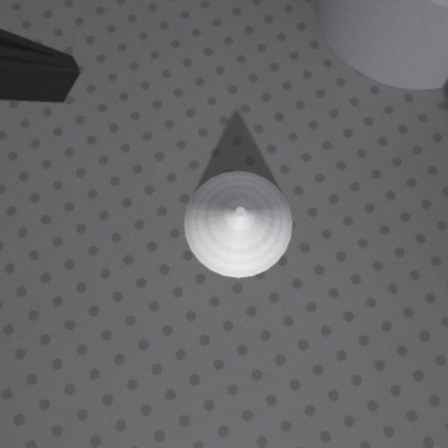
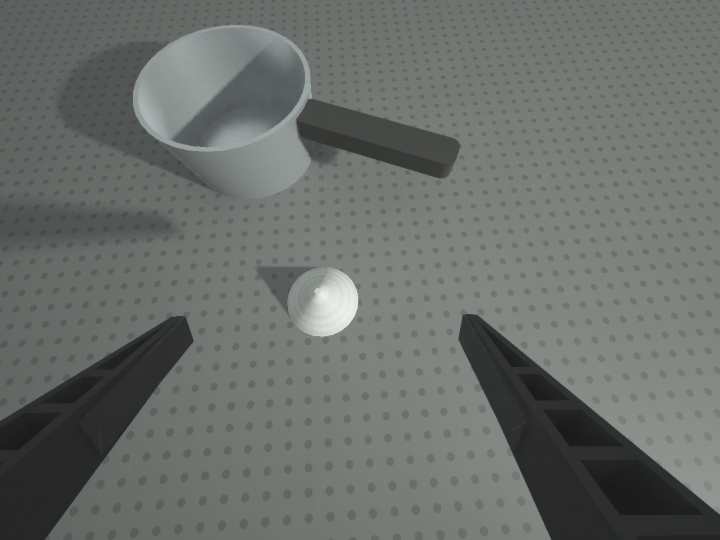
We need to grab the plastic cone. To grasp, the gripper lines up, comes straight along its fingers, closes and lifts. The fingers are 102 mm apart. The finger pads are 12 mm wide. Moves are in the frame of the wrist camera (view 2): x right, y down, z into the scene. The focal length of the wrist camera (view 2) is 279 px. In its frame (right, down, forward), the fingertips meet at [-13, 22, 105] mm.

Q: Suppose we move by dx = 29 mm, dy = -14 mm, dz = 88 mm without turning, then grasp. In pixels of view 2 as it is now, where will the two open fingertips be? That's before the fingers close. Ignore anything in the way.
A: [308, 281] and [455, 280]

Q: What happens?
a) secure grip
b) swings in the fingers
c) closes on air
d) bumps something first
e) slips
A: d

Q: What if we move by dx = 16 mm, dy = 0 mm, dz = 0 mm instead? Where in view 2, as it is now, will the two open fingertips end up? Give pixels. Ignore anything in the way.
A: [232, 328] and [501, 327]

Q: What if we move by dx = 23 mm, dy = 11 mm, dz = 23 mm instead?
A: [270, 341] and [491, 339]
